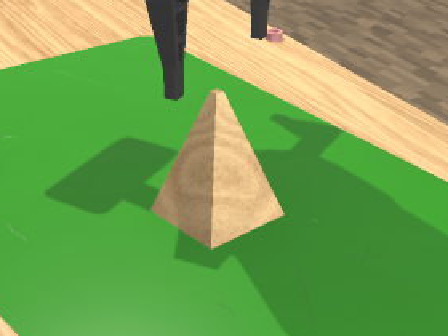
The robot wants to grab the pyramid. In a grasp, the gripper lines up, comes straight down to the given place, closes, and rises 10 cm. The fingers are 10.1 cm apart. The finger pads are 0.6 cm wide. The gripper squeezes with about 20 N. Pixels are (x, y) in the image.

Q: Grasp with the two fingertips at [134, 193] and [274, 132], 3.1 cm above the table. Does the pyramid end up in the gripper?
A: Yes
